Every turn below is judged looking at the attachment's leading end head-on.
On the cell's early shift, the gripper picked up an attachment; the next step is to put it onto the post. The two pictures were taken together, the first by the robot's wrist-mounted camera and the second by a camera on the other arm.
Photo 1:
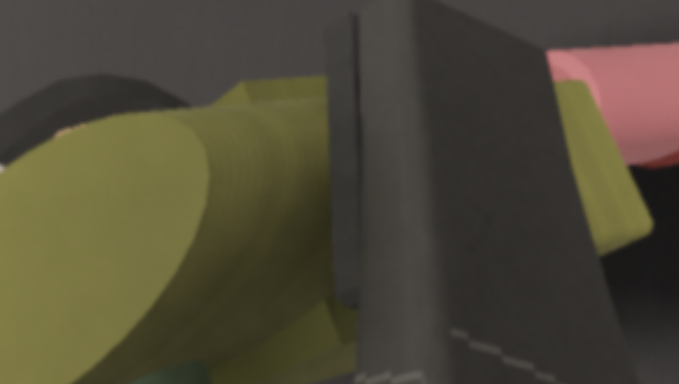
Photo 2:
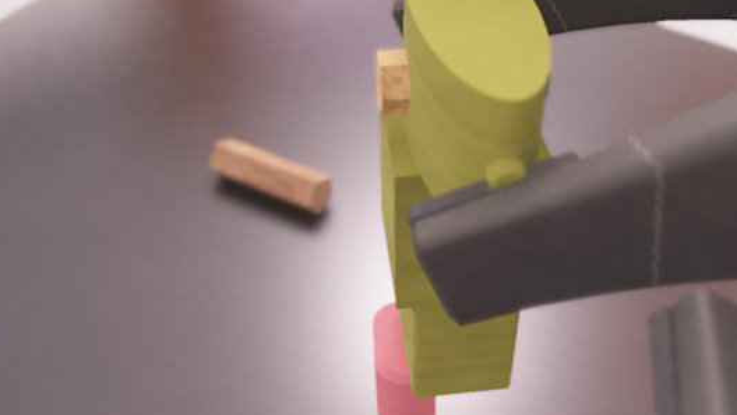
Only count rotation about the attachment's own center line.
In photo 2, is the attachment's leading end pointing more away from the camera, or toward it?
Away
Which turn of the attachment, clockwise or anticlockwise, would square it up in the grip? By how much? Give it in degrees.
3 degrees anticlockwise
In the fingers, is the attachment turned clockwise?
Yes
